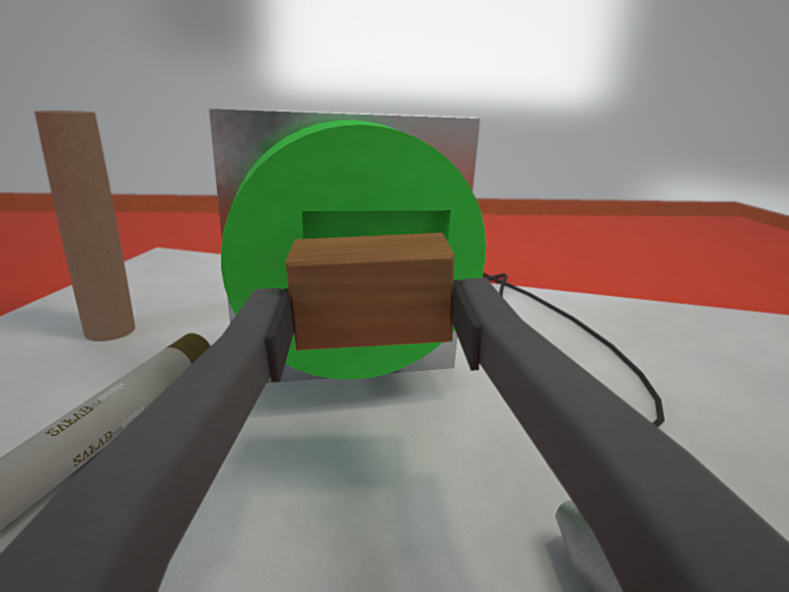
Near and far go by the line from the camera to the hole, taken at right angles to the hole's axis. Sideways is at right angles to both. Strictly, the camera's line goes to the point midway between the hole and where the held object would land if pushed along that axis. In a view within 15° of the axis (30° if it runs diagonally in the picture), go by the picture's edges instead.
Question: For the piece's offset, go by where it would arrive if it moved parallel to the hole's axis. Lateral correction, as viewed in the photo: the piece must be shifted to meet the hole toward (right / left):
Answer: Right
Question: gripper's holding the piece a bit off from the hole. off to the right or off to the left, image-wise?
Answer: to the left
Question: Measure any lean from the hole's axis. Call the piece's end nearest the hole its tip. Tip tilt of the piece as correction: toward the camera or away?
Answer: As correction, the tip should be tilted 4° toward the camera.
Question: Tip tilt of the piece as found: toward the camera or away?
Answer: As found, the tip is tilted 4° away from the camera.
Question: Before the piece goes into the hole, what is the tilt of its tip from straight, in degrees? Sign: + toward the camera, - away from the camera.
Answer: -4°
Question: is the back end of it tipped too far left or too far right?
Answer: left
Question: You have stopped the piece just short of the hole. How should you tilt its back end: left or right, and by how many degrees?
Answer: Right, 8°
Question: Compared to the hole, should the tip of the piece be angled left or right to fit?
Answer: Left.
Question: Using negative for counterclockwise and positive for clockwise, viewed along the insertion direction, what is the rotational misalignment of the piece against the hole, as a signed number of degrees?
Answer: -4°
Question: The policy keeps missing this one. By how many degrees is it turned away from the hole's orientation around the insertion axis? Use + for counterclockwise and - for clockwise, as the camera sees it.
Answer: 4°
